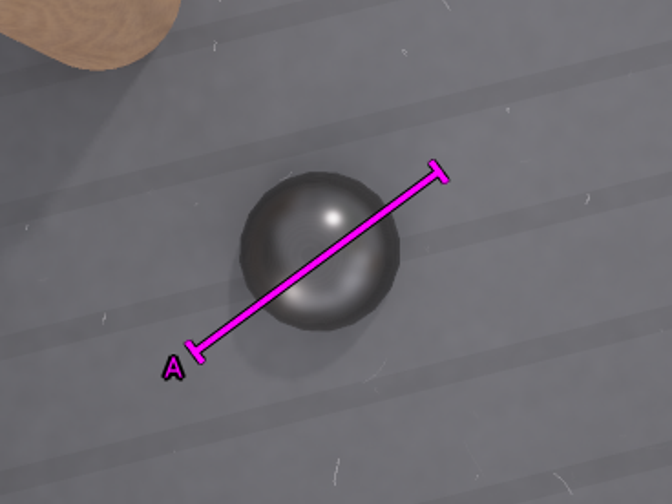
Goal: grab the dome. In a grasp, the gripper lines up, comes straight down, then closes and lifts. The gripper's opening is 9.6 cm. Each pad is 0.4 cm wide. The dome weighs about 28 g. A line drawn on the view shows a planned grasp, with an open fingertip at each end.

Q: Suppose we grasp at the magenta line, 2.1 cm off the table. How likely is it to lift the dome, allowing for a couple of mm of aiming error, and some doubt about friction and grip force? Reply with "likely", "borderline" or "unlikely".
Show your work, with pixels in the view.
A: Open fingertips: (194, 352) and (438, 171)
Way in: clear.
The fingers overlap it by 0.7 cm from their tips.
They meet a corner or a slope.
That's too steep for friction to hold.
Answer: unlikely
